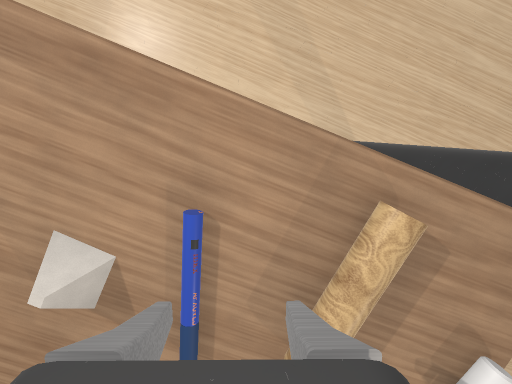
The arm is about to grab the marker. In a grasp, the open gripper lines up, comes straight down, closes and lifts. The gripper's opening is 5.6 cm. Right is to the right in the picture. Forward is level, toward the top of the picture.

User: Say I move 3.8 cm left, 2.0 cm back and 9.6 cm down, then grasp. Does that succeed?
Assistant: Yes
